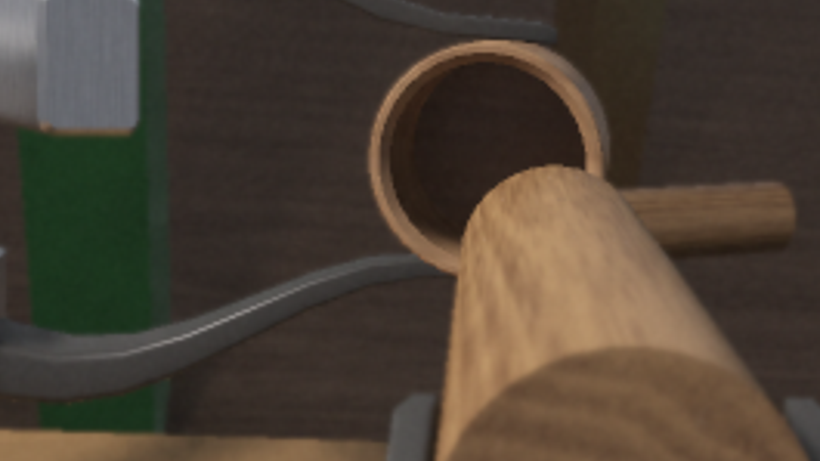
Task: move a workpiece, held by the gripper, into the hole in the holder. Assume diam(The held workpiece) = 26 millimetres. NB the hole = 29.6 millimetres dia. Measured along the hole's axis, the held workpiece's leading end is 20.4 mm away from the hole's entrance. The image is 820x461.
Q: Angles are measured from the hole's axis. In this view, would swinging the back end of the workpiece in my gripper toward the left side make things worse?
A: No

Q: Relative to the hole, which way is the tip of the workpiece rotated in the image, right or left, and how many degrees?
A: Left, 6 degrees

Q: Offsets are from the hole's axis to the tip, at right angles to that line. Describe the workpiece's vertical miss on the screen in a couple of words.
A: Too far down

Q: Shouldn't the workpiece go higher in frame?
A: Yes

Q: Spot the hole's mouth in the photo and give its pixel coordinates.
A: (487,165)

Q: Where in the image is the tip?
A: (554,261)

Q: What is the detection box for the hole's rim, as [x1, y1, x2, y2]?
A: [388, 62, 585, 263]

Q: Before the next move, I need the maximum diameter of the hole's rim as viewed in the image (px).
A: 203 px

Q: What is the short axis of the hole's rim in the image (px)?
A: 195 px

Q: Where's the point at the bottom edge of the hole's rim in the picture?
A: (489,263)

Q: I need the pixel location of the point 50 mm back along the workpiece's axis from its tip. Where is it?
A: (573,332)

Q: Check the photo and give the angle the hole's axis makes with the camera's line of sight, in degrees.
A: 8 deg

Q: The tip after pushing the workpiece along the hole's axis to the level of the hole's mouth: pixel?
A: (562,240)

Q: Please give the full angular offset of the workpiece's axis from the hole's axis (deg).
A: 6 deg
